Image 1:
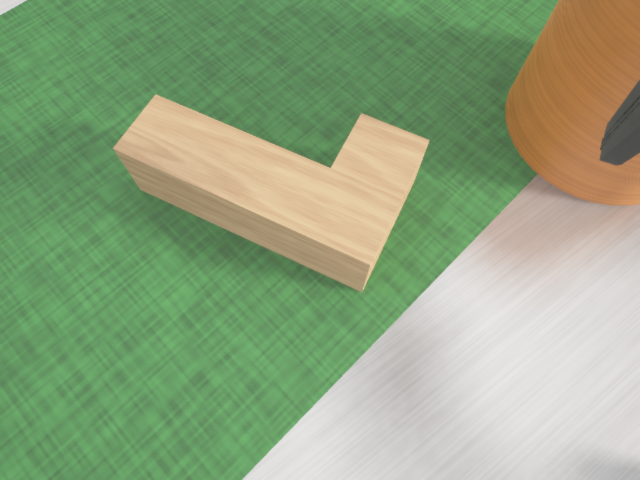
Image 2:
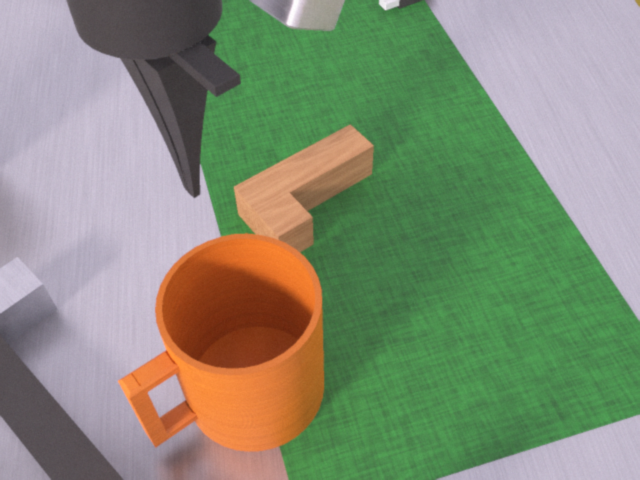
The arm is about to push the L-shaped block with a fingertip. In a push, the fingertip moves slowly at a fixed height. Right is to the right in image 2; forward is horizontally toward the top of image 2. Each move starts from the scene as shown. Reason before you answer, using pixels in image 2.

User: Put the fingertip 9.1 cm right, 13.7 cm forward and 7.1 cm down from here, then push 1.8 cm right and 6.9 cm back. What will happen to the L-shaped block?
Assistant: Center of mass: (301, 189)
Path: (339, 119) to (365, 184)
Looking along the push, its line passes 4.7 cm left of the center of mass.
Pushing on the left turns it clockwise.
Answer: It slides, and turns clockwise by about 40° (seen from above).

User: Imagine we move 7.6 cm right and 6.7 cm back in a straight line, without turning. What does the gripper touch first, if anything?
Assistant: Path of the gripper's tip: (192, 192) to (317, 284)
Height above the table: 8.4 cm to 8.4 cm
After 5.5 cm, a finger hits the mug at (260, 235).
Answer: The mug
